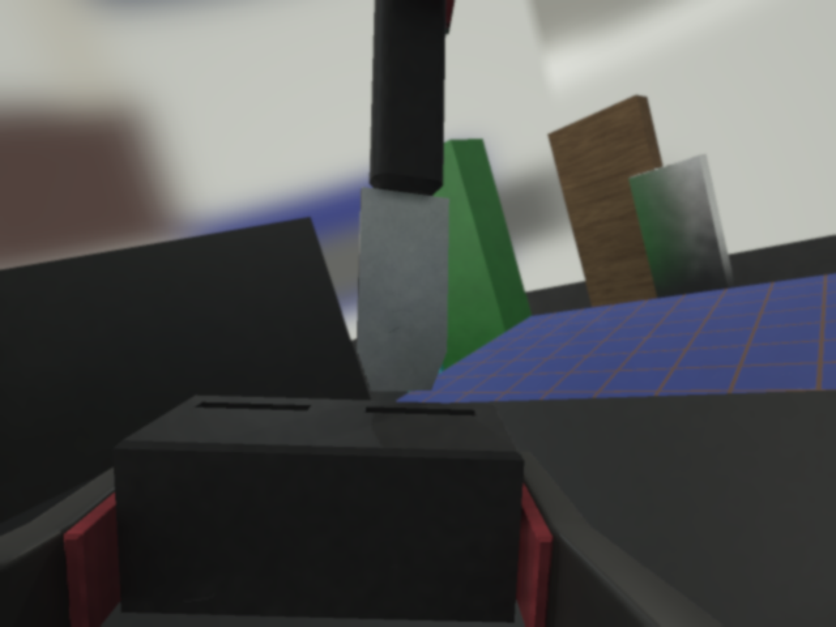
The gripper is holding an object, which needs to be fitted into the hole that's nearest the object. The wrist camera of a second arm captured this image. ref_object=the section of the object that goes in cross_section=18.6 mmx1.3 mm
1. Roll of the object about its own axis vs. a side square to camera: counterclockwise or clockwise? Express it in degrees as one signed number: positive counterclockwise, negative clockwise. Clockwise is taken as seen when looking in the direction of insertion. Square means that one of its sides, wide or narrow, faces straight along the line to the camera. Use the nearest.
+17
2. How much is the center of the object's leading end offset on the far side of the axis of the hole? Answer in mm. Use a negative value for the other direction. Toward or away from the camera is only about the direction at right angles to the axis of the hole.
+7
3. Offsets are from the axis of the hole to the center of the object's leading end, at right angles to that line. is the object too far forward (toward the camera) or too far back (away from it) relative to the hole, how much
too far back, 7 mm
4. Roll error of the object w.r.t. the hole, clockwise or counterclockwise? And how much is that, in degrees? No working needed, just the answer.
counterclockwise, 18°
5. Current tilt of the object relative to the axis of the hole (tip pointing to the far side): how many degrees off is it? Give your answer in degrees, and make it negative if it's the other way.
-11
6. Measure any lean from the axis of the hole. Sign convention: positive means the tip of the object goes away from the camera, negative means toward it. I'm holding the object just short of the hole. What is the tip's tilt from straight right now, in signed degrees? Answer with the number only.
-11
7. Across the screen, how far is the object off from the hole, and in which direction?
4 mm to the left
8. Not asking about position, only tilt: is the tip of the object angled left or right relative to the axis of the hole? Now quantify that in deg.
right, 1°
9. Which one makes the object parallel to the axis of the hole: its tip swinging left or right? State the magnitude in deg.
left, 1°
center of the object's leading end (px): [401, 390]
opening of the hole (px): [420, 411]
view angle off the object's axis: 85°
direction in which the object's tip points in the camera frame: [-0.02, 1.00, -0.08]
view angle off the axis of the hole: 71°
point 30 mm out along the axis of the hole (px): [425, 247]
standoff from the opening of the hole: 2 mm
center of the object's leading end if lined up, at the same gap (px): [420, 401]
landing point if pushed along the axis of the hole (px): [401, 399]
